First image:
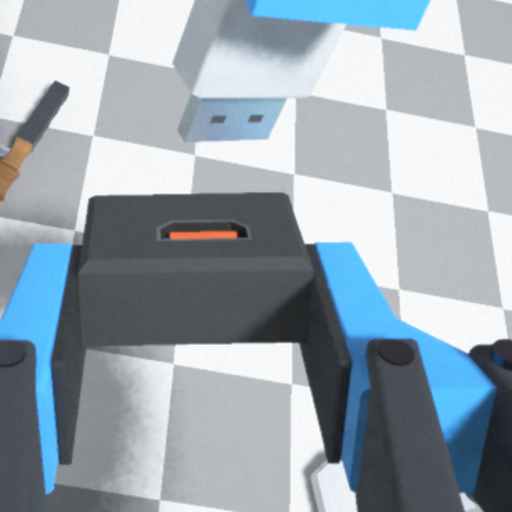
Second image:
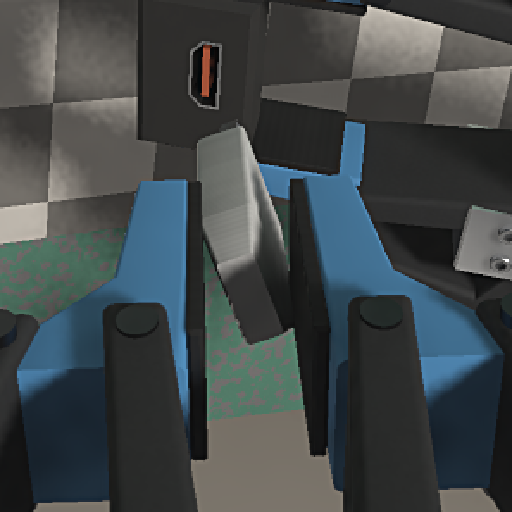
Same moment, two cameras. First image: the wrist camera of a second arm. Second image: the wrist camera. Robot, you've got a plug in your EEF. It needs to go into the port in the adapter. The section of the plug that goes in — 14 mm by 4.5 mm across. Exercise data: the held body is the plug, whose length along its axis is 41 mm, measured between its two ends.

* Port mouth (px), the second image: [204, 75]
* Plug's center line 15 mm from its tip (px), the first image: [257, 45]

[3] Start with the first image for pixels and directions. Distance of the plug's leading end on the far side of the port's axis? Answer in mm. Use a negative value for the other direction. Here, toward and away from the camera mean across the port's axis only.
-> -10

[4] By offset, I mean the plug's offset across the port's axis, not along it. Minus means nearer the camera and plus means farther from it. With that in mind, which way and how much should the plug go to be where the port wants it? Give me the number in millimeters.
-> +10 mm
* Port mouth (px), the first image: [203, 230]
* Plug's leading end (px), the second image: [237, 159]

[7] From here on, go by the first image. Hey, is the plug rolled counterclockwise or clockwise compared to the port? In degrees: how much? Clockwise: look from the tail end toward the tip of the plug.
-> Counterclockwise, 24°

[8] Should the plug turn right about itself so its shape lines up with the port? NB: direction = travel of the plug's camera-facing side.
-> No

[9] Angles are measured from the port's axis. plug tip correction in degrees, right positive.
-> 18

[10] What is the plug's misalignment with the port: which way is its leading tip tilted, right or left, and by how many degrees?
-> Left, 18 degrees
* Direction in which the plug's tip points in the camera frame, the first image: [-0.28, 0.79, 0.54]
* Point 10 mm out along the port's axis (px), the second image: [193, 107]
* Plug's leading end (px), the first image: [220, 132]
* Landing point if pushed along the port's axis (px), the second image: [259, 77]
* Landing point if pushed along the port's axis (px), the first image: [217, 267]
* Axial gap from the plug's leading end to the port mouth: 23 mm

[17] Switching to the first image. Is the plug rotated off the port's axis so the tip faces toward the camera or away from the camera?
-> Away

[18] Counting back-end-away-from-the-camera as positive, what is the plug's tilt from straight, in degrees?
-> -10 degrees
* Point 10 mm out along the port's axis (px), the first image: [204, 178]

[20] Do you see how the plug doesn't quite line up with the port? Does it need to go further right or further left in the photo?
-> It needs to go further left.

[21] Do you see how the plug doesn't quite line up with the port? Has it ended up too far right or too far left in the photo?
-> It's ended up too far right.

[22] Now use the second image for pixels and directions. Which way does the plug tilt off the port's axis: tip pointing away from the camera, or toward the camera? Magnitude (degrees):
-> Away, 19°

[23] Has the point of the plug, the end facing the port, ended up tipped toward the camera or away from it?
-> Away from it

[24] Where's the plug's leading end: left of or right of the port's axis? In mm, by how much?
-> Right, 10 mm

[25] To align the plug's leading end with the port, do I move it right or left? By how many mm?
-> Left, 10 mm
